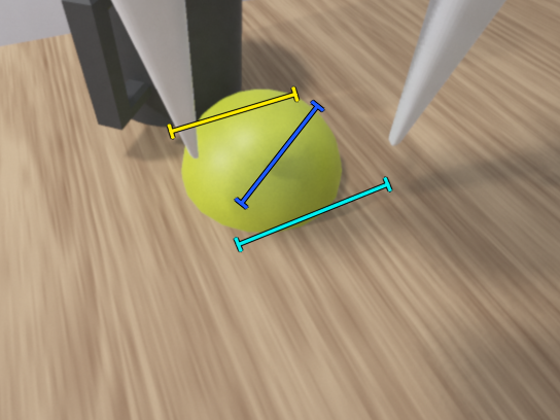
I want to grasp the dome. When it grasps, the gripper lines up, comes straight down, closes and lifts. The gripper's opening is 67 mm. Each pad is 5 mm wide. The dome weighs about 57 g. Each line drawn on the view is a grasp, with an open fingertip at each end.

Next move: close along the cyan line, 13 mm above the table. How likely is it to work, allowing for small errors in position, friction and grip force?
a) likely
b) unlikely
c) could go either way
b
